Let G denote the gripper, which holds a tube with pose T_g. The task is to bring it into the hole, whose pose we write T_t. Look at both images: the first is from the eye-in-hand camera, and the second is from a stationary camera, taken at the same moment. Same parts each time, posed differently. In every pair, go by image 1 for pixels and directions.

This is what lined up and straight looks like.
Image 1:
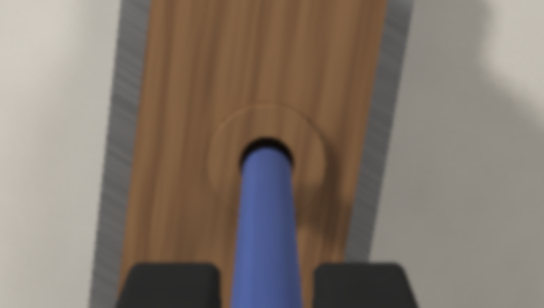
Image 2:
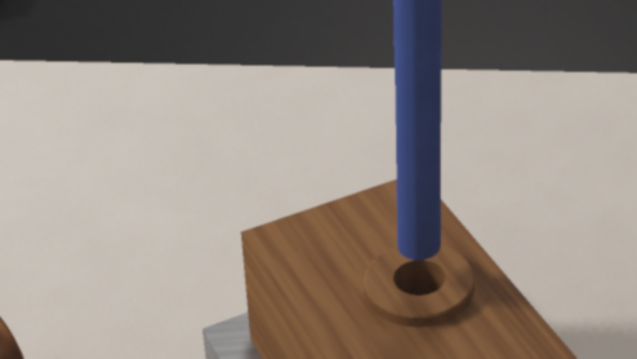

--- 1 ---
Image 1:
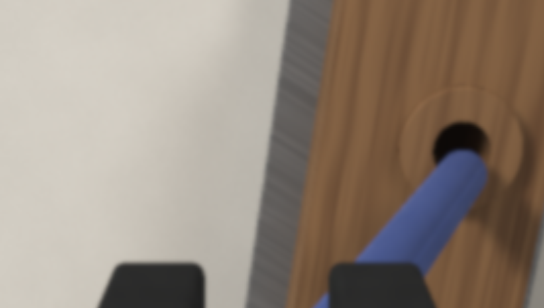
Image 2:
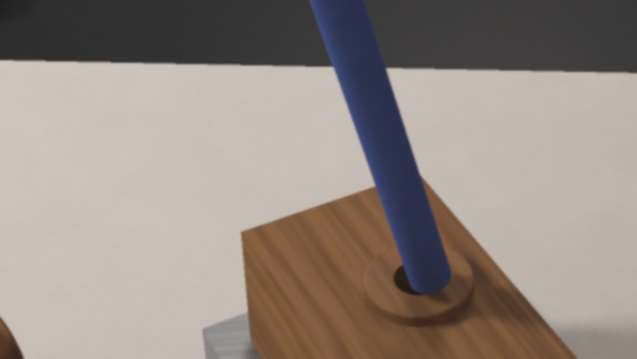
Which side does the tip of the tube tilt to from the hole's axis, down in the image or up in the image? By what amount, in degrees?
0 degrees

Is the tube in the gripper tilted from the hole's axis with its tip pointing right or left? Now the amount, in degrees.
Right, 15 degrees

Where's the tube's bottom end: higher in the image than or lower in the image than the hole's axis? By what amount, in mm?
Lower, 4.0 mm

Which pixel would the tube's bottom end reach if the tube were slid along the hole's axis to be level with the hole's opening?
(460, 171)

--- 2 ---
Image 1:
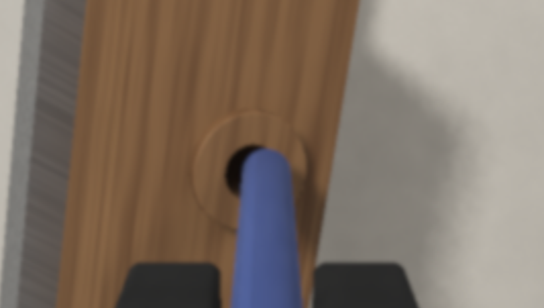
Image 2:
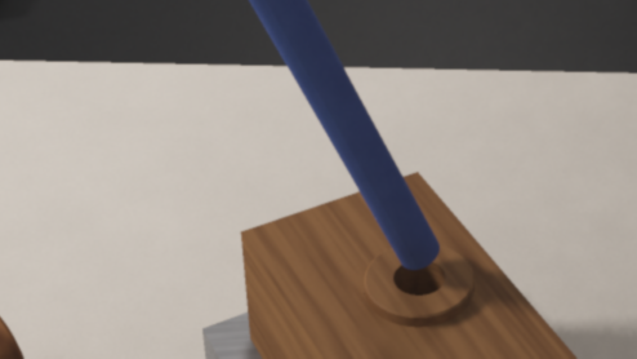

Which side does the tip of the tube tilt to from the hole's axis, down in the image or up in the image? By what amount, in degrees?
Down, 4 degrees

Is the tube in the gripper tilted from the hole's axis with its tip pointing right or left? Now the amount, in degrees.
Right, 21 degrees

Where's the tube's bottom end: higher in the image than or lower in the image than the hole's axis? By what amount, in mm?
Higher, 1.2 mm

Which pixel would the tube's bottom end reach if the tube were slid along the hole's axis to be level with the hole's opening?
(256, 165)

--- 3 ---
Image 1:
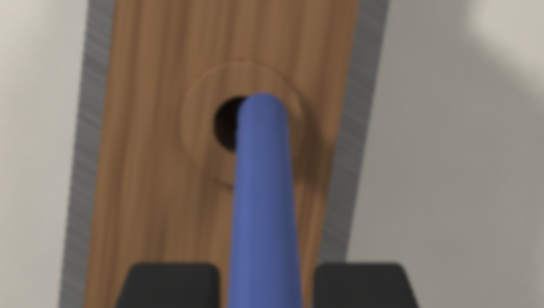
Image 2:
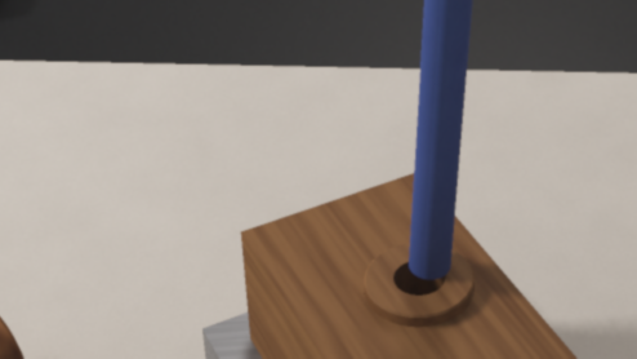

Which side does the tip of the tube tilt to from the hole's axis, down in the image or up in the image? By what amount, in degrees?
Up, 5 degrees

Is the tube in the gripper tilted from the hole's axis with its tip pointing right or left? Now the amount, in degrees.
0 degrees

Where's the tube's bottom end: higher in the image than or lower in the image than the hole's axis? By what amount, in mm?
Higher, 1.6 mm

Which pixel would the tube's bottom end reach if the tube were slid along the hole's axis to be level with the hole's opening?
(262, 116)
